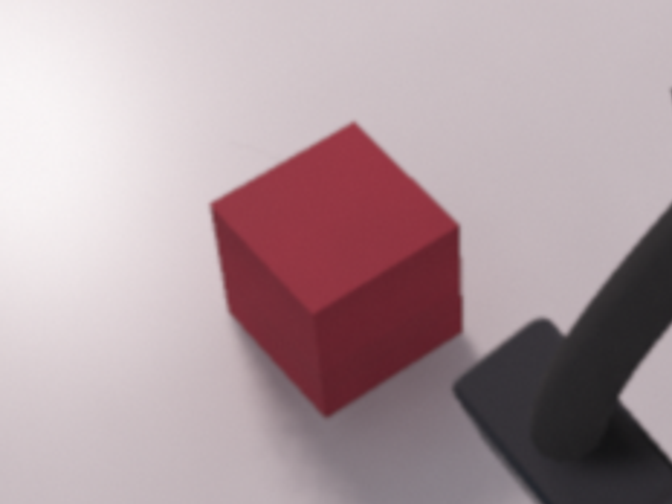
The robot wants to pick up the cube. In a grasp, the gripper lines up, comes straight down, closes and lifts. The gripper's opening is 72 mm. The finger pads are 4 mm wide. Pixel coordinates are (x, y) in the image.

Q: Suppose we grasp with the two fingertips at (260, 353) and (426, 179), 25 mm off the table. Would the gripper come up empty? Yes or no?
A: No
